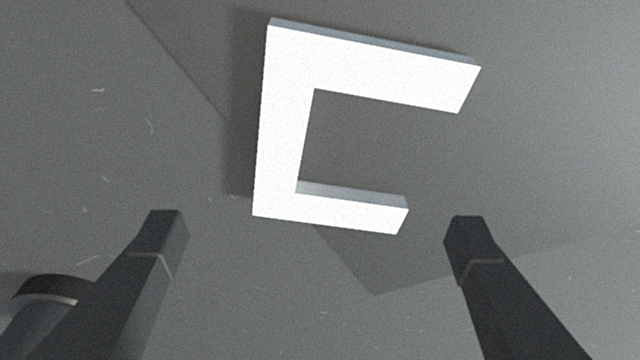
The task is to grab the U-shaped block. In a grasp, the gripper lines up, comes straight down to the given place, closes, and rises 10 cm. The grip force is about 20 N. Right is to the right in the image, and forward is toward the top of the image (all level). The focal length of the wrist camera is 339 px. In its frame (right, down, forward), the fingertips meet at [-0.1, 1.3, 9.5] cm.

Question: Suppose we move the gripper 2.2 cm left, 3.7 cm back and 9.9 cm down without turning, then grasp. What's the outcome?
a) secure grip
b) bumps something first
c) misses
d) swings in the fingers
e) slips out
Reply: a

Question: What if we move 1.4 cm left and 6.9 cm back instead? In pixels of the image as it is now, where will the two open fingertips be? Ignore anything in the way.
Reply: [194, 335] and [371, 339]

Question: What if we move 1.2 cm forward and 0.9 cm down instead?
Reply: [185, 170] and [447, 175]

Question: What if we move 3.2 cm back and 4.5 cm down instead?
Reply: [236, 197] and [401, 200]
